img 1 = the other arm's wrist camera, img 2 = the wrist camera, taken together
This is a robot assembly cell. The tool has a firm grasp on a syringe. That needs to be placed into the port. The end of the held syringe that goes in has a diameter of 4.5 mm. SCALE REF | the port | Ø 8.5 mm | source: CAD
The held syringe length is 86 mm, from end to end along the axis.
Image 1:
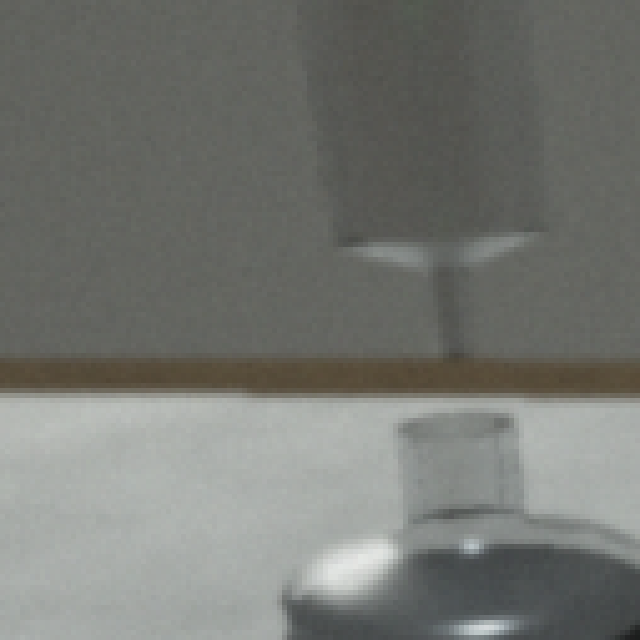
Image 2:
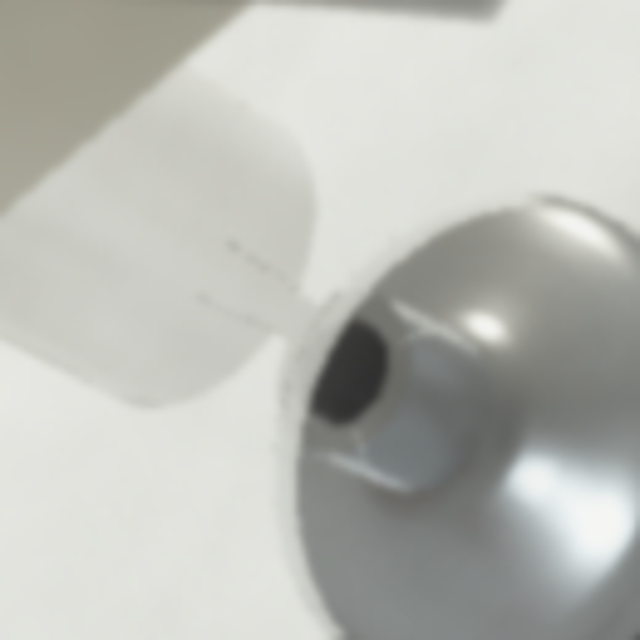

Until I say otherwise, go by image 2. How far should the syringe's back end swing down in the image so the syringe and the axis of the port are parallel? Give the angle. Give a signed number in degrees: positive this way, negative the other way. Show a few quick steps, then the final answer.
Tip at (297, 318)
20 mm back along its center line: (110, 209)
If it were straight, that would be at (109, 226)
The difference has a component of 15.9 px up in the image
At about 14.83 px/mm, that's 15.9 / 14.83 = 1.1 mm
Its back end leans asin(1.1 / 20) = 3° that way, so its tip points down in the image
Answer: 3
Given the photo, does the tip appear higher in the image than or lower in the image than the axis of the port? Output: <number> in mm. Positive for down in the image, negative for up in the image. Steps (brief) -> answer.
Tip at (297, 318), port at (342, 371)
Gap along the axis ≈ 6.7 mm
Pushed straight in, it lands at (355, 345)
Its miss has a component of 28.8 px up in the image
Scale that way ≈ 13.47 px/mm
Offset = 28.8 / 13.47 = 2.1 mm
Answer: -2.1
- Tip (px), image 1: (455, 356)
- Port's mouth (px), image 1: (456, 425)
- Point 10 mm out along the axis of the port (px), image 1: (446, 328)
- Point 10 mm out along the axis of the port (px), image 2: (255, 330)
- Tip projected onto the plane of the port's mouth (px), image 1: (462, 420)
